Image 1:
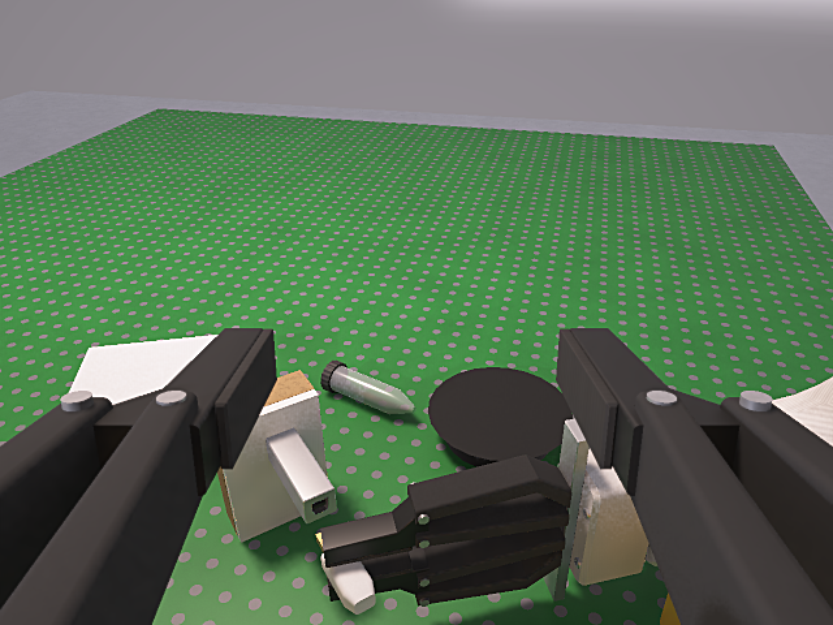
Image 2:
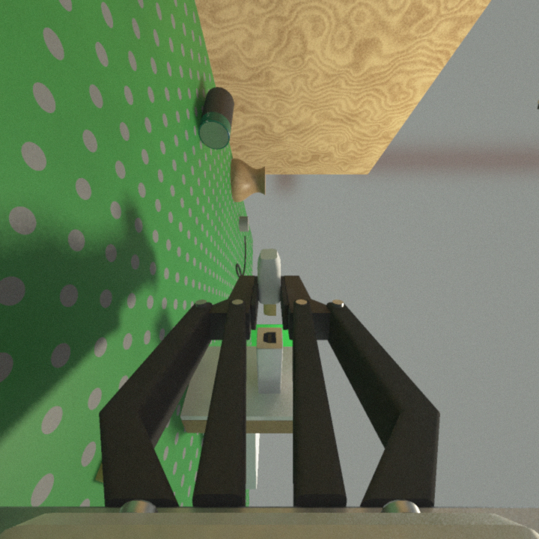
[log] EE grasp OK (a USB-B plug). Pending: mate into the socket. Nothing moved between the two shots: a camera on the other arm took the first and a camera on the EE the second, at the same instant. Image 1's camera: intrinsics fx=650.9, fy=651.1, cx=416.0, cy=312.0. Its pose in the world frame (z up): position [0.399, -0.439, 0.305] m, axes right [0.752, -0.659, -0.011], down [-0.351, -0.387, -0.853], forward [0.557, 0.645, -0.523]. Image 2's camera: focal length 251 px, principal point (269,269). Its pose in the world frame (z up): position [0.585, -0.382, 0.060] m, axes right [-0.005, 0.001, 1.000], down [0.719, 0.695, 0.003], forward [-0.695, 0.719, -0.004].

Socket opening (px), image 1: (320,506)
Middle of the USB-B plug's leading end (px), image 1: (324,535)
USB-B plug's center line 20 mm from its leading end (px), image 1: (343,567)
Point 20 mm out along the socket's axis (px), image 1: (338,535)
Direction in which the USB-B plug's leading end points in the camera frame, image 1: [-0.52, -0.45, 0.72]
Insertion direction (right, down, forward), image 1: [-0.52, -0.44, 0.73]
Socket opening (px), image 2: (269,337)
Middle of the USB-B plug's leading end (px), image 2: (269,311)
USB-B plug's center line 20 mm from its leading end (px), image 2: (269,285)
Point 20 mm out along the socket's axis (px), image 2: (269,314)
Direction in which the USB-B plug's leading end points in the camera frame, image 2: [0.01, 0.81, 0.59]
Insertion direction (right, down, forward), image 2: [0.00, 0.81, 0.59]
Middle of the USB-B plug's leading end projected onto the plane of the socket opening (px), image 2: (269,330)
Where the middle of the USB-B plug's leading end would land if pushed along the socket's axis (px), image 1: (309,511)

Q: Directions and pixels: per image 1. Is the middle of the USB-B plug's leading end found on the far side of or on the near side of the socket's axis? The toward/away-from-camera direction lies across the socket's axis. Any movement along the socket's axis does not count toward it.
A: Near side

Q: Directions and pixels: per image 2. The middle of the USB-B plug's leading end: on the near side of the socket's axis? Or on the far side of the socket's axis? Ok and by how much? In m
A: 0.006 m to the far side

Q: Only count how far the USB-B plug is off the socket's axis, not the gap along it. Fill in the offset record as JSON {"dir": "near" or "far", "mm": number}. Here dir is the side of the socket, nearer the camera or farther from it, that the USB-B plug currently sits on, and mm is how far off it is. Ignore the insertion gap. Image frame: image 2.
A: {"dir": "far", "mm": 6}
